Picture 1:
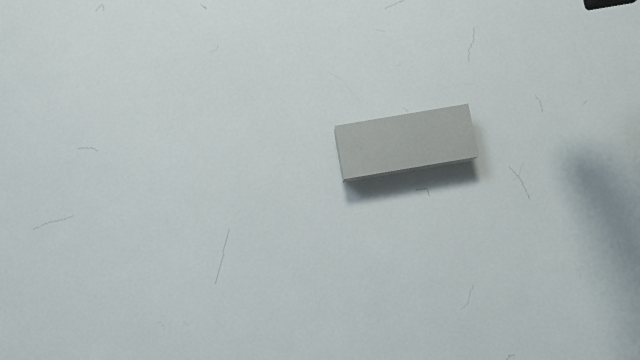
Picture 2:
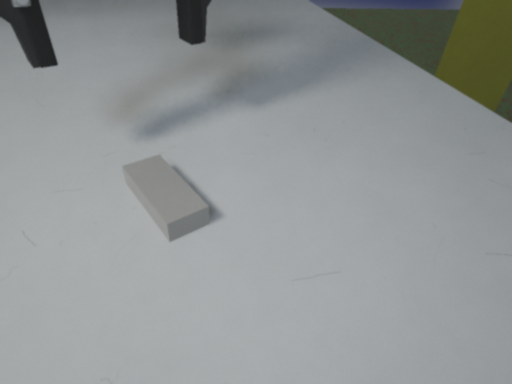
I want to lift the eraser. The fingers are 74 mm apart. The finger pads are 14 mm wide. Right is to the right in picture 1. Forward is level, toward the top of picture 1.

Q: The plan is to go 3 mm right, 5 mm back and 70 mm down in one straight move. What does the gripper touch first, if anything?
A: The table
